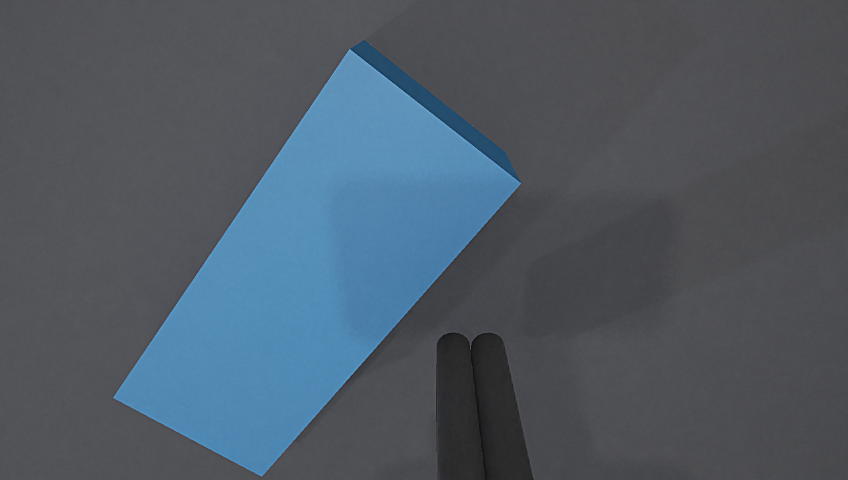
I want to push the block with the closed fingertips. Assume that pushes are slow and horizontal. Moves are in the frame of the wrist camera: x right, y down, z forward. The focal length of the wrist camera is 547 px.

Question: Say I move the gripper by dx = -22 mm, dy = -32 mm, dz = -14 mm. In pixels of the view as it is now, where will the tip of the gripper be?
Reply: (355, 212)

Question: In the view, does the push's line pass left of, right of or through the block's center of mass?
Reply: Right of it

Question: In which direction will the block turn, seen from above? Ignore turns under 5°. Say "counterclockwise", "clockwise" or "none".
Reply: counterclockwise

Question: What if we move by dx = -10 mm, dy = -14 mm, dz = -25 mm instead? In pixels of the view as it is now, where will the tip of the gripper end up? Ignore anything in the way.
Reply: (416, 320)

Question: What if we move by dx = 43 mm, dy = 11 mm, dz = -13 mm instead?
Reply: (712, 451)
